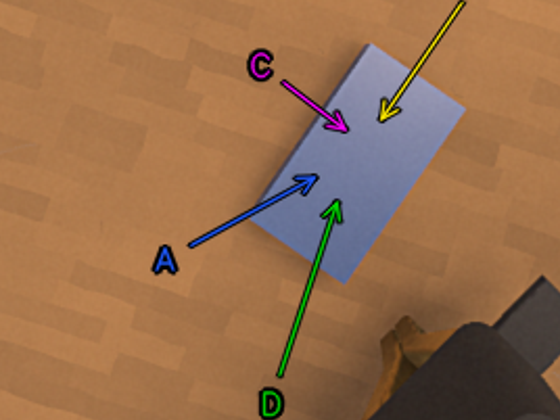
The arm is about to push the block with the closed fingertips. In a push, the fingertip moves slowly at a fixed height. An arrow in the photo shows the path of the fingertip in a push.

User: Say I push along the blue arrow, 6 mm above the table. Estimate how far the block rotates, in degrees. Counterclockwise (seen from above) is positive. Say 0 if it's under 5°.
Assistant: 0
